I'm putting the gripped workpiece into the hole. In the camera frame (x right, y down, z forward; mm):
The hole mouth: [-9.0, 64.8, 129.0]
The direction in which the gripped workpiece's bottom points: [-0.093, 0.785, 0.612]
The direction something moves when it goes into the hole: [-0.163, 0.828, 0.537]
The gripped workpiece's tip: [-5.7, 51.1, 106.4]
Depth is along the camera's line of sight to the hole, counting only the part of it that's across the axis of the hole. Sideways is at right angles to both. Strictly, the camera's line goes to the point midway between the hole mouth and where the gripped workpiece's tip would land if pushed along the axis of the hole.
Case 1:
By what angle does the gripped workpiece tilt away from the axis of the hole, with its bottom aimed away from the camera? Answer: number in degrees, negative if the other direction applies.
6
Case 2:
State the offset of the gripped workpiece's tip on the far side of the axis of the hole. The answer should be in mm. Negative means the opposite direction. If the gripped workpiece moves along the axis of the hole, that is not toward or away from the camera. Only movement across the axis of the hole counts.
-11
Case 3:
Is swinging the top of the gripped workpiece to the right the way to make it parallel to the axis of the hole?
Yes
